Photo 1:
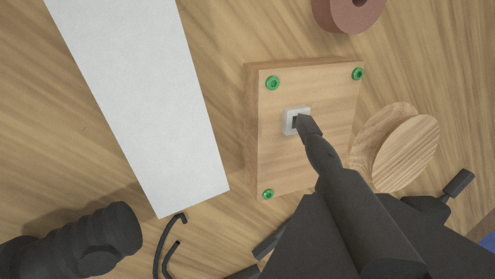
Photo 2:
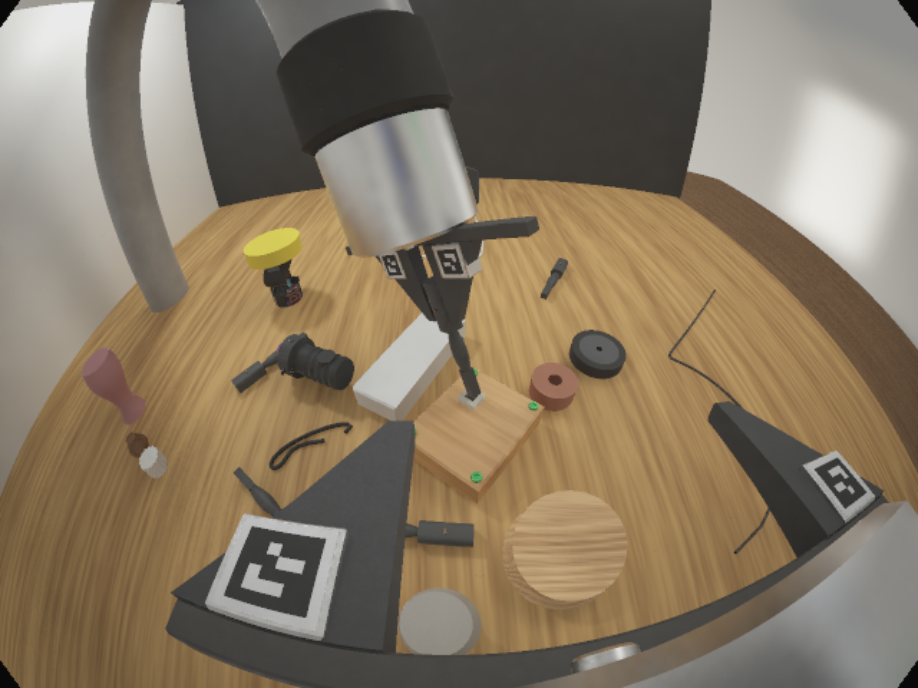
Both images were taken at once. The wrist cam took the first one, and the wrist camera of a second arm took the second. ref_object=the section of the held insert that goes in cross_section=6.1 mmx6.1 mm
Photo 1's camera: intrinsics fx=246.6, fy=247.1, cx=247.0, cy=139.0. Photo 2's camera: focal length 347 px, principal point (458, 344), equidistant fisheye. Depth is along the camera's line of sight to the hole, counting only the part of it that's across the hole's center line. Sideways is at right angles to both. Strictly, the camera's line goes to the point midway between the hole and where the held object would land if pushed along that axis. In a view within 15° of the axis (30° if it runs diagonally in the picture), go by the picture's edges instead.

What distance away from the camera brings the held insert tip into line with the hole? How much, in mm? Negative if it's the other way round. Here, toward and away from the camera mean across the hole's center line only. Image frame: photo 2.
0
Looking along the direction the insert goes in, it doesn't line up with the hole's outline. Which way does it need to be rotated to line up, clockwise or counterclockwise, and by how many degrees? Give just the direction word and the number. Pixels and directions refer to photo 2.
counterclockwise 11
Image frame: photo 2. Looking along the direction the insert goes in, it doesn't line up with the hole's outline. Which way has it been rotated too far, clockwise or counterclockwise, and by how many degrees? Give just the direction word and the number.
clockwise 11
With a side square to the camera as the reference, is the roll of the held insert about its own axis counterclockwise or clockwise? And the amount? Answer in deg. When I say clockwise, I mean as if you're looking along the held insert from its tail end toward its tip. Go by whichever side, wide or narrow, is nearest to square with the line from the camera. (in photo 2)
Can't tell exactly from this view: probably between 2° counterclockwise and 46° counterclockwise. A closer look or another angle would help.
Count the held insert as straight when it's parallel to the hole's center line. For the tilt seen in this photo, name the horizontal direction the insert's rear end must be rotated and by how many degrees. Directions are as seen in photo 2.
Right, 17°
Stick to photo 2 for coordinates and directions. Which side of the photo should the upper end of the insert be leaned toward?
The right.
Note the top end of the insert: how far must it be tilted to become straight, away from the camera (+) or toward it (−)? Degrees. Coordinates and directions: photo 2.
-12°
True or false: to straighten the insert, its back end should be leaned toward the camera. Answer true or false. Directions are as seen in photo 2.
true
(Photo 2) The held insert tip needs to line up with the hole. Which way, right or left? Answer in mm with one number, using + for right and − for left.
-2
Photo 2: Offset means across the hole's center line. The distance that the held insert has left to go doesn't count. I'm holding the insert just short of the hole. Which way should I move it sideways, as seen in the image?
Left.
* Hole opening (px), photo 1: (298, 121)
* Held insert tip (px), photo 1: (302, 120)
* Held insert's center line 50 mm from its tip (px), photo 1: (339, 187)
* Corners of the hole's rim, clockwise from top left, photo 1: (292, 116), (304, 114), (303, 126), (291, 128)
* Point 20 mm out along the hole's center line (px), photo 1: (324, 139)
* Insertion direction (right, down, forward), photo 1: [-0.37, -0.41, 0.83]
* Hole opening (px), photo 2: (471, 395)
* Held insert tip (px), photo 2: (474, 394)
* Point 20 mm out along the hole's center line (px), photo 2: (472, 374)
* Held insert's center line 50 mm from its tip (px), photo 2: (450, 324)
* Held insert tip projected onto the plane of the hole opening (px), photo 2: (474, 395)
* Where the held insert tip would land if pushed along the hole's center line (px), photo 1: (300, 119)
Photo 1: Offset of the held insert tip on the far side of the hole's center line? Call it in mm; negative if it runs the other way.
0
